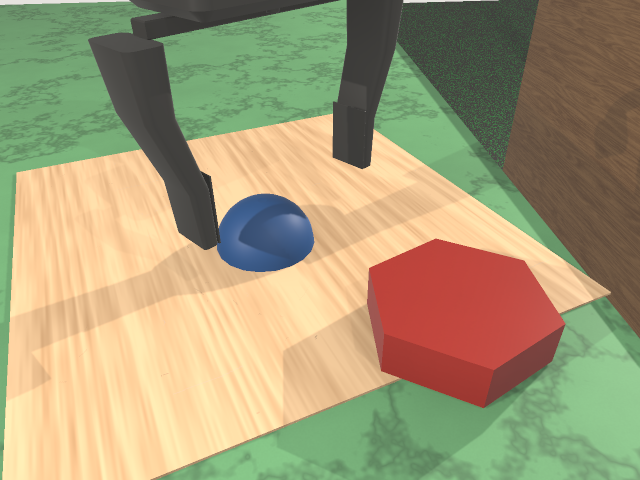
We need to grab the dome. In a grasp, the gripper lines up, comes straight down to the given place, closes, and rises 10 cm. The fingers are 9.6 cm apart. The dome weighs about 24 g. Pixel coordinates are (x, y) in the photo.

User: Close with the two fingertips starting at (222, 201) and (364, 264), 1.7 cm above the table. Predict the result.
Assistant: A finger hits the hexagonal block on the way in.
